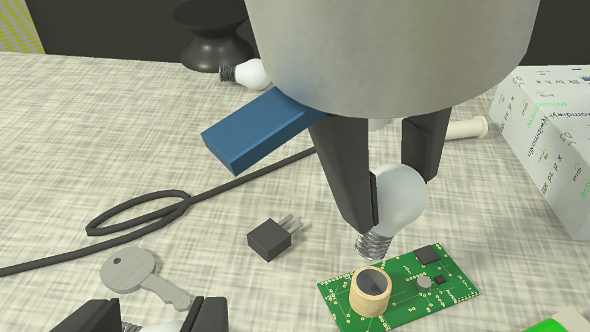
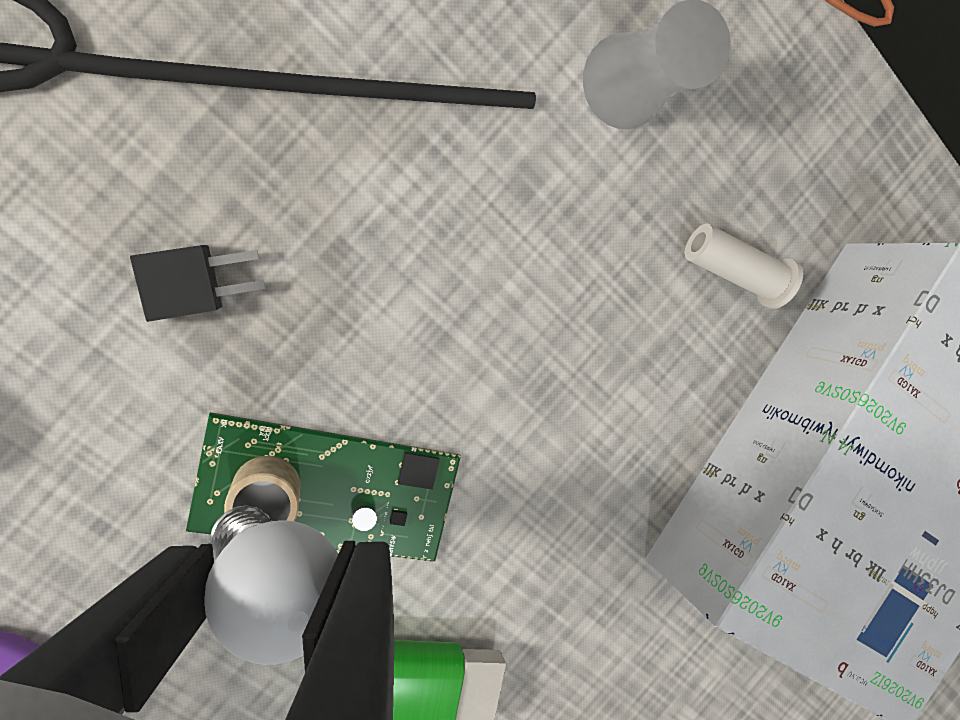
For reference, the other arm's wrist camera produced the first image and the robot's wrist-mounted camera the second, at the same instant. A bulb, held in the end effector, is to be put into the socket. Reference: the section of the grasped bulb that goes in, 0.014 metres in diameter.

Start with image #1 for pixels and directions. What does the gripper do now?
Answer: Tilt the bulb's back end 11 deg to the left and 16 deg toward the viewer, pivoting on its leading end. Move the bulb 3.8 mm to the right. Then guide it straight in.
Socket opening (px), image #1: (371, 281)
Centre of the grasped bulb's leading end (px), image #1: (369, 251)
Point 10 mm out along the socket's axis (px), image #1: (374, 268)
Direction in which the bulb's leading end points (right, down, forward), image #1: [-0.26, 0.85, 0.46]
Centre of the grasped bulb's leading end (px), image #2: (240, 533)
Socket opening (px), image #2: (261, 507)
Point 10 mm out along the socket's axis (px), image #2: (258, 523)
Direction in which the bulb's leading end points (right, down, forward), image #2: [-0.54, -0.12, 0.84]
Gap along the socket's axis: 21.4 mm
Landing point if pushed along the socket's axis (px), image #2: (251, 498)
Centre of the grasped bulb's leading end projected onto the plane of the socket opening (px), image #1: (363, 280)
